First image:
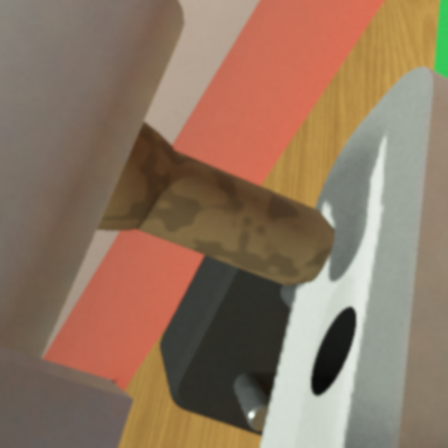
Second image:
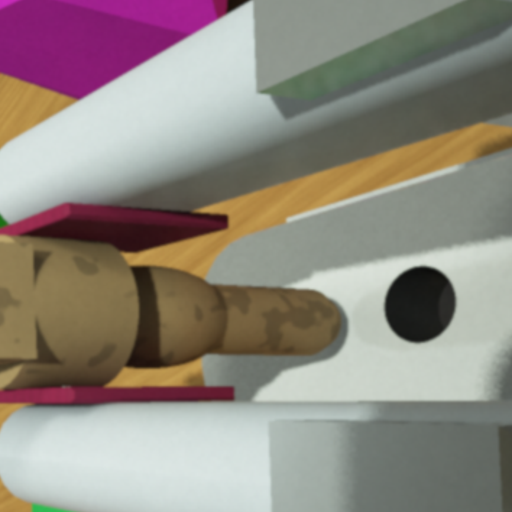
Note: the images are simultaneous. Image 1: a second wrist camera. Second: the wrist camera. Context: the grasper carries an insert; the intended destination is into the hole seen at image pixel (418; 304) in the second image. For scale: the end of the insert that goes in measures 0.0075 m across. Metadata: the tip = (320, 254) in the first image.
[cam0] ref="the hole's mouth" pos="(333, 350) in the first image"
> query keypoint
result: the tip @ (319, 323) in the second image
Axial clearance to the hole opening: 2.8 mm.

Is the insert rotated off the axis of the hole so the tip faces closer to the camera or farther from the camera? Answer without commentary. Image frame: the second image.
Farther
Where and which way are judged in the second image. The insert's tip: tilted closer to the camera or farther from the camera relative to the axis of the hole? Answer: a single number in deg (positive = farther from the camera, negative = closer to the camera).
2
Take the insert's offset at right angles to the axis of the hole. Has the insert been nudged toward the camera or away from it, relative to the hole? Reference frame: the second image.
Away from it
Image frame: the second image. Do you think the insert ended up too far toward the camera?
No
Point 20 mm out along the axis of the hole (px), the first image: (112, 264)
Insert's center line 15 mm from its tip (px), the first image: (170, 195)
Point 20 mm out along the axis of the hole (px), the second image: (258, 298)
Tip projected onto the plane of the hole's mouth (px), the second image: (339, 323)
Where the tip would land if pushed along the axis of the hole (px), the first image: (345, 265)
